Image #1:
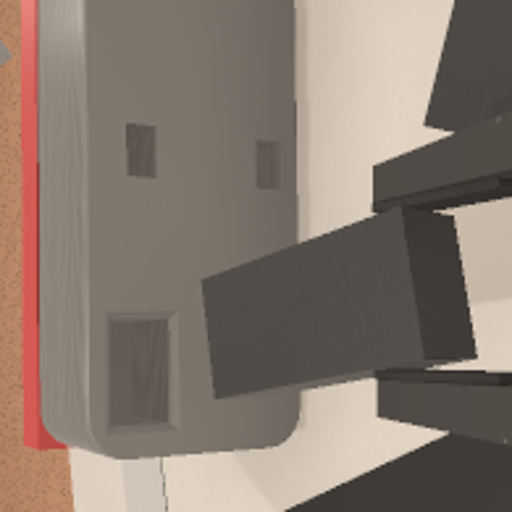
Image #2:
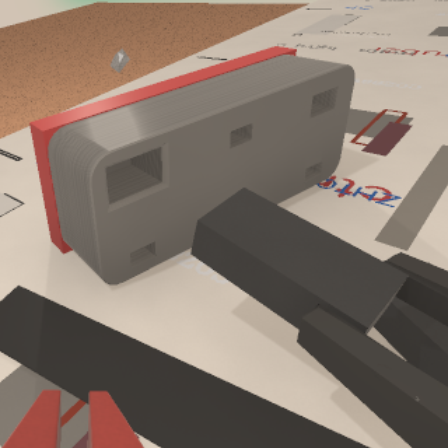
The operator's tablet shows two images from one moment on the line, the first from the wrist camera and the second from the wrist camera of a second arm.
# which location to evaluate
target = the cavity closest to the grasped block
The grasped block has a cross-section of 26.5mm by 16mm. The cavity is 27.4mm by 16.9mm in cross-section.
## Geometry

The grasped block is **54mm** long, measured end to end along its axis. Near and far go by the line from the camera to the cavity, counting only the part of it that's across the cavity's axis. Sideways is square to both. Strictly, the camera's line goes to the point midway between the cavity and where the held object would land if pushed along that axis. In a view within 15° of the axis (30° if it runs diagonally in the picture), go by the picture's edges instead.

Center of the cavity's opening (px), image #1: (143, 372)
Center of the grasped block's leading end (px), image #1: (234, 339)
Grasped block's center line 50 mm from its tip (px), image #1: (422, 288)
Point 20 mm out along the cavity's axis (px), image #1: (180, 374)
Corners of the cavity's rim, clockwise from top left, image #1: (113, 318), (172, 319), (173, 423), (113, 427)
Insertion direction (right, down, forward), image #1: [-0.47, 0.03, 0.88]
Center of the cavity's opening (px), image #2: (138, 177)
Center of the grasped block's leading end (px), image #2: (217, 220)
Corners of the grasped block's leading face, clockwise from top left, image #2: (197, 220), (243, 187), (234, 220), (190, 253)
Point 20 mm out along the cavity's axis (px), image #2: (171, 196)
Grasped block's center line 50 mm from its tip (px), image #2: (364, 310)
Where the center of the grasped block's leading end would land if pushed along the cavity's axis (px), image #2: (154, 183)
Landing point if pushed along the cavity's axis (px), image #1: (163, 340)
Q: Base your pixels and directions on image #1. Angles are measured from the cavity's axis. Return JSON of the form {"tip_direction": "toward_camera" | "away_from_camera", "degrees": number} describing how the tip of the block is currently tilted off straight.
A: {"tip_direction": "toward_camera", "degrees": 10}
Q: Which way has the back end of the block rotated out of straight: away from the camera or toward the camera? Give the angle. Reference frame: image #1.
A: Away from the camera, 10°
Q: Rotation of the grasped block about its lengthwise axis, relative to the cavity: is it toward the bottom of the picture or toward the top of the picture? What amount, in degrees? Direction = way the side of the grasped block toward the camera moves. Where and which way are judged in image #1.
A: 0°
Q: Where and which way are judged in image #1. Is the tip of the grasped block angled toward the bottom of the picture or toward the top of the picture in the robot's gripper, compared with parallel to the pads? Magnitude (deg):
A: Down, 10°
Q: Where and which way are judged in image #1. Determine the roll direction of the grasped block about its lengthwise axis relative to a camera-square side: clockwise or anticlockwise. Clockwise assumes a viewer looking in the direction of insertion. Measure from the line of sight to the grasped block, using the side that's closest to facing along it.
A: Clockwise
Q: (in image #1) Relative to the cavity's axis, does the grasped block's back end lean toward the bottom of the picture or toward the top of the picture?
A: Up
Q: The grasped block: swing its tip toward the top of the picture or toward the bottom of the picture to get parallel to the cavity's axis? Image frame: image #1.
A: Up
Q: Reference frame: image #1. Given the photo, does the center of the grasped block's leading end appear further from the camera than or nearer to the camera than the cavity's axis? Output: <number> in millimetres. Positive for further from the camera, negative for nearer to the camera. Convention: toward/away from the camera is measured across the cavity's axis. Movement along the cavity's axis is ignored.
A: 6
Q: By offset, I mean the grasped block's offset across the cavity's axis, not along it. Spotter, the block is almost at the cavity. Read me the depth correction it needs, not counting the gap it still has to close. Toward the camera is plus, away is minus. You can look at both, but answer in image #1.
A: +6 mm
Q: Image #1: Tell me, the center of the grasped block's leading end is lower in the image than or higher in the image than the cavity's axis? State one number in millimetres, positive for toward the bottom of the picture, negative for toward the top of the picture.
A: -8
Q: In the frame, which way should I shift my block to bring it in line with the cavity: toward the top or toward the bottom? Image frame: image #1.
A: bottom
